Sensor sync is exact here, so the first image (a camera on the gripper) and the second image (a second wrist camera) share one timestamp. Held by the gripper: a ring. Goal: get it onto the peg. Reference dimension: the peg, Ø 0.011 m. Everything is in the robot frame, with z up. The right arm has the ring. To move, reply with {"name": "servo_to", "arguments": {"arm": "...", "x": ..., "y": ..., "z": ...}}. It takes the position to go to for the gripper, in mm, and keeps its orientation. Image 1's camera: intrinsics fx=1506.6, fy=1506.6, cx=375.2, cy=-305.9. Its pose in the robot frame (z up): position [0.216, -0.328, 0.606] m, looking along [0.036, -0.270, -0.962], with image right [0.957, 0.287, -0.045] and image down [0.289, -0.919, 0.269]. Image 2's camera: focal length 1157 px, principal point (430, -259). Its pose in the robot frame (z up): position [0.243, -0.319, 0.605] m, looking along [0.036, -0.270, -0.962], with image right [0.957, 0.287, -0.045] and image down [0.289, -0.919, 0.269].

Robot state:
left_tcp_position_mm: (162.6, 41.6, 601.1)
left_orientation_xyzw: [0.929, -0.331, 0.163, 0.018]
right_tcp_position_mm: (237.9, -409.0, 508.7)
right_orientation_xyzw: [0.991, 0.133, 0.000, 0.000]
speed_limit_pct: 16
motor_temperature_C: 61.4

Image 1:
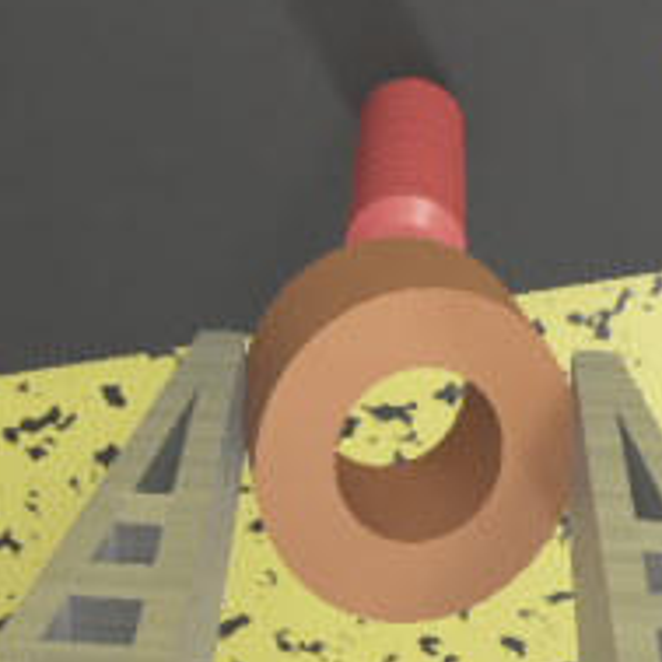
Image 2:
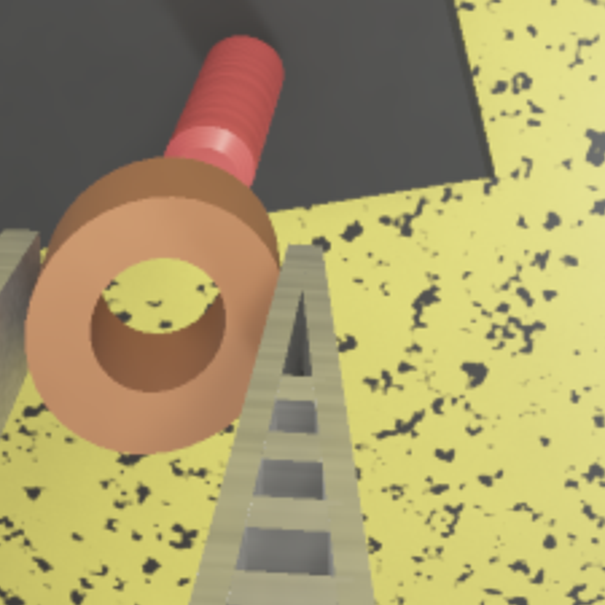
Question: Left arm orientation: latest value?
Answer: [0.929, -0.331, 0.163, 0.018]
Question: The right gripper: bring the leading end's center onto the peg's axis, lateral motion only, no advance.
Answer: {"name": "servo_to", "arguments": {"arm": "right", "x": 238.6, "y": -408.3, "z": 508.7}}
